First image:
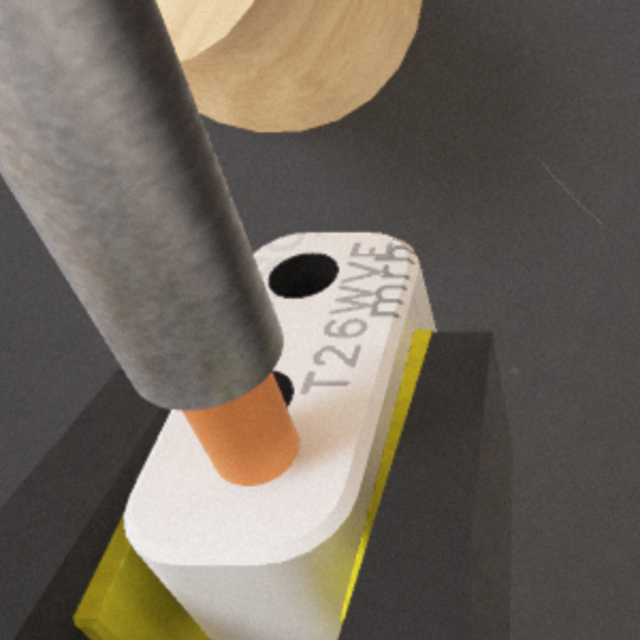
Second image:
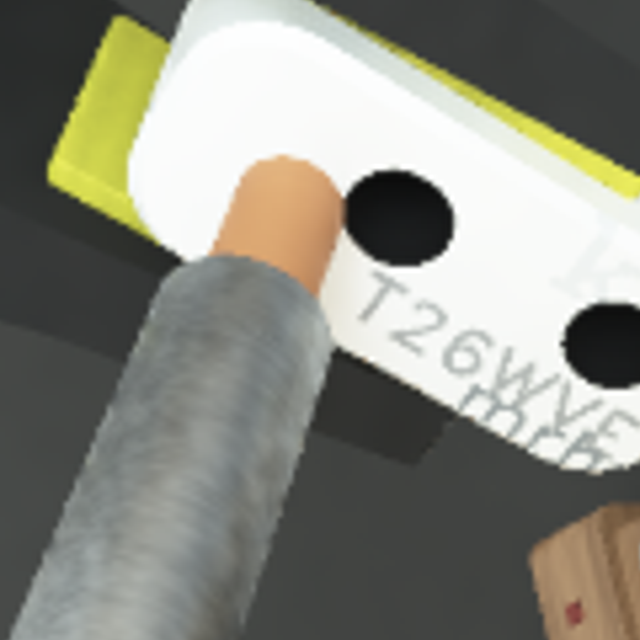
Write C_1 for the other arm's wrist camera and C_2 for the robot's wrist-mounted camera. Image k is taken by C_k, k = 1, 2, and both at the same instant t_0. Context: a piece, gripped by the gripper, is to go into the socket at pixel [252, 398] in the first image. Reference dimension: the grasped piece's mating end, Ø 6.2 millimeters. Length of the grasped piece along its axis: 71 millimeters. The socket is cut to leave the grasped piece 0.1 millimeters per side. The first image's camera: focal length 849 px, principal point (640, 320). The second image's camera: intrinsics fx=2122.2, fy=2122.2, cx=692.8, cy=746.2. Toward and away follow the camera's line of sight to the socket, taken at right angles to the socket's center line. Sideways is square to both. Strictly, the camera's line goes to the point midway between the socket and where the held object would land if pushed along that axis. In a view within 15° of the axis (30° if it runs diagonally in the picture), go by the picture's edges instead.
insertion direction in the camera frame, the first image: [0.00, 0.70, 0.72]
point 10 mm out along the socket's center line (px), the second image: (378, 321)
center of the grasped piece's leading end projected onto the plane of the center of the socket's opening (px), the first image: (259, 455)
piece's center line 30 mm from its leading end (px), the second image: (157, 559)
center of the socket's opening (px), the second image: (398, 219)

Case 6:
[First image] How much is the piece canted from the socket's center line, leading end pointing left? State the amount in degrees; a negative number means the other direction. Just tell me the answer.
1

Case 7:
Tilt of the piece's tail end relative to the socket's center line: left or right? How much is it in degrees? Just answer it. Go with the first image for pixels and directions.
right, 1°
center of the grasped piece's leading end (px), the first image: (258, 452)
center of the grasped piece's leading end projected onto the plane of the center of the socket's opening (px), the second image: (292, 197)
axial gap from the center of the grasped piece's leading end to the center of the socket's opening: 0.4 mm
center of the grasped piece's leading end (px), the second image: (291, 201)
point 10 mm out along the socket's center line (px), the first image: (208, 312)

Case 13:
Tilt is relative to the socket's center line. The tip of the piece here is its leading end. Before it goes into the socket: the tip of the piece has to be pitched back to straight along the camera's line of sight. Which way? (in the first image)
Toward the lens
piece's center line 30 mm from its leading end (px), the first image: (96, 126)
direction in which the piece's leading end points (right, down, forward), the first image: [-0.06, 0.67, 0.74]

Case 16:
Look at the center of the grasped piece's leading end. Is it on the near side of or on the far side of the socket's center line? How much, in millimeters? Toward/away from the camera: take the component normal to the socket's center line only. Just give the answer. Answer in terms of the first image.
near side, 5.9 mm

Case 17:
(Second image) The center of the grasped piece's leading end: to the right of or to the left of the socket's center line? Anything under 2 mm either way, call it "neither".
left

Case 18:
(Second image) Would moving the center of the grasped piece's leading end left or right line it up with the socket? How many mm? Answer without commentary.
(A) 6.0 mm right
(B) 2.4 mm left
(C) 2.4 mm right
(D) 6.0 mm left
A
